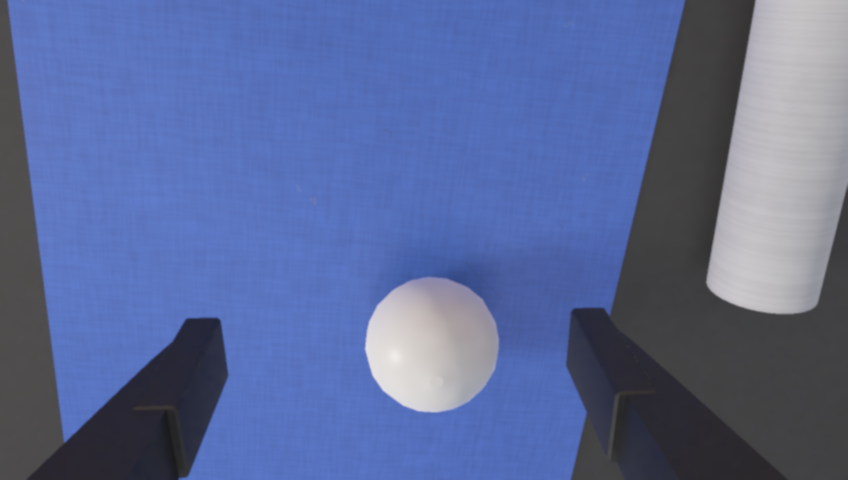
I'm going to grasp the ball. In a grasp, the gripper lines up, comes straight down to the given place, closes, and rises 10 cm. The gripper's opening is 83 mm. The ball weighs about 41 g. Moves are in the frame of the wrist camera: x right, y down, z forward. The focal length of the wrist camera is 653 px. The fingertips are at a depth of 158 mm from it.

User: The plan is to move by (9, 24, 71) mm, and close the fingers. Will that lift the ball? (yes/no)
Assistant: no
